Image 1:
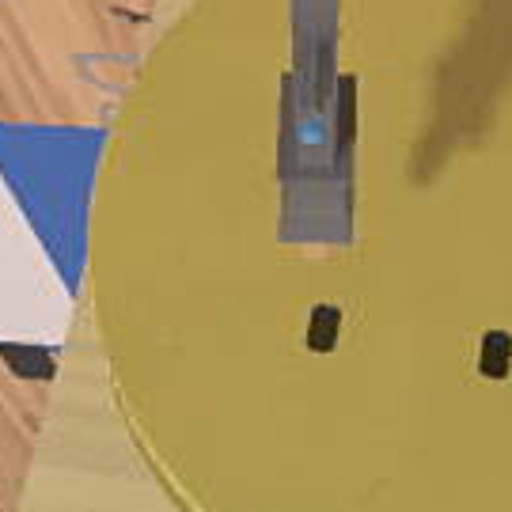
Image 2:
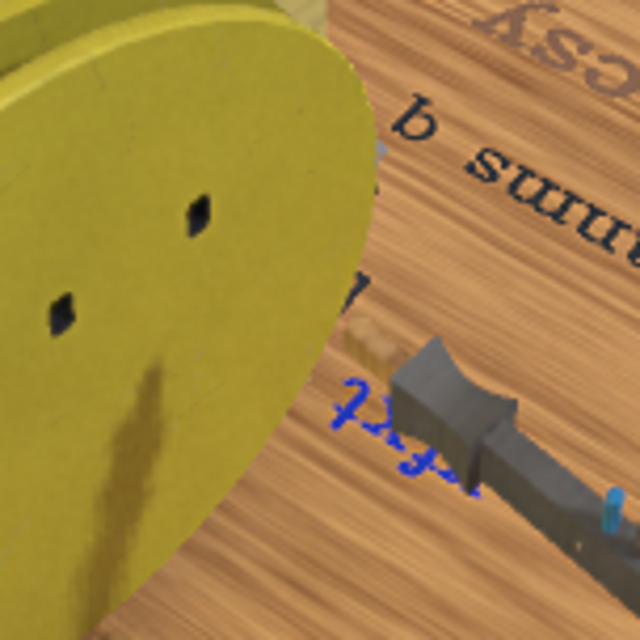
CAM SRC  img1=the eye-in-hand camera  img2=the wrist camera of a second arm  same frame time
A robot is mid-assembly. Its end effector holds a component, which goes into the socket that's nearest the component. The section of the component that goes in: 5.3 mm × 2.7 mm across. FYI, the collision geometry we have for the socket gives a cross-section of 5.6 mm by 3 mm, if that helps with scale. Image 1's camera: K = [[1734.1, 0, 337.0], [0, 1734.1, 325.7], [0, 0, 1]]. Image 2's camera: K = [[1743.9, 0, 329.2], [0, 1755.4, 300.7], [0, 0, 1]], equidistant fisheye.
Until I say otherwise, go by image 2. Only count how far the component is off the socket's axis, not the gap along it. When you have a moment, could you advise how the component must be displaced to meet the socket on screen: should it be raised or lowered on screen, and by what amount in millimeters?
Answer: Lowered, 1 mm
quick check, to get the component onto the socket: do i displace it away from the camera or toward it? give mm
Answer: away from the camera, 2 mm
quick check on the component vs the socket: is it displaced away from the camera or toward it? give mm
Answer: toward the camera, 2 mm
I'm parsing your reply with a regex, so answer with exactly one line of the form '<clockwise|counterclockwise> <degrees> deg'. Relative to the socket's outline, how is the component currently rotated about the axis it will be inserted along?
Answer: counterclockwise 8 deg
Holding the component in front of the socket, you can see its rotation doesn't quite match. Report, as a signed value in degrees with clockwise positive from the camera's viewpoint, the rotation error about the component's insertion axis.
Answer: -8 degrees
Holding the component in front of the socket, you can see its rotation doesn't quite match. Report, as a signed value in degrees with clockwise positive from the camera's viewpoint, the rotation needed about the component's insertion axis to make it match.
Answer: +8 degrees
